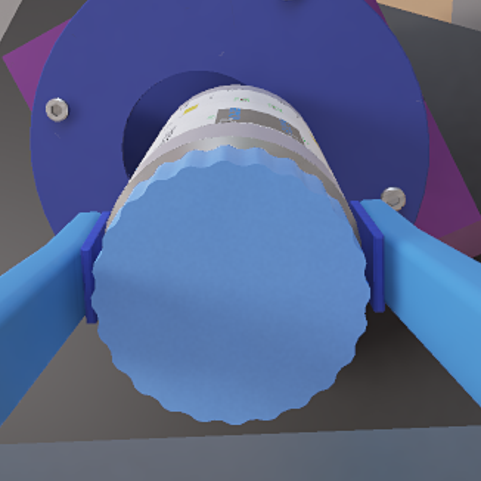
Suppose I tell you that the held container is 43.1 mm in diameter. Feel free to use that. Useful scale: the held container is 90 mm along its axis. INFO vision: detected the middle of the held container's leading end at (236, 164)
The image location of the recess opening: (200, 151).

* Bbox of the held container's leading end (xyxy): [163, 92, 309, 234]
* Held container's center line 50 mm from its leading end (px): (233, 218)
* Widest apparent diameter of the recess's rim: 162 px
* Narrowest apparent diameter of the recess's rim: 156 px
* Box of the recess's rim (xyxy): [122, 70, 281, 230]
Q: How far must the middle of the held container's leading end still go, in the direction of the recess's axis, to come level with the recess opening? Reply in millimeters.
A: Unclear when looking along the axis: about 0 to 18 mm. A side view would settle it.
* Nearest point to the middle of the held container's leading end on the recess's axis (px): (198, 154)
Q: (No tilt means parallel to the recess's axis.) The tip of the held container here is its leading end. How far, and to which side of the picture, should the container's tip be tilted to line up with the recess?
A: 6° to the right
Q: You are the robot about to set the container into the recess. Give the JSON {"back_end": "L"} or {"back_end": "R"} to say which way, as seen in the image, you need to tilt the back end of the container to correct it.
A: {"back_end": "L"}
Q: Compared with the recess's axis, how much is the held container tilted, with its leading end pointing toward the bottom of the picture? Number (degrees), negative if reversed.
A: -1
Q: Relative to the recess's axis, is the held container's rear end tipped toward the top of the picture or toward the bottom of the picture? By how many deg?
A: Down, 1°
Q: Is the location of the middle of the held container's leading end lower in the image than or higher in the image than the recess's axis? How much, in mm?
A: Lower, 2.5 mm
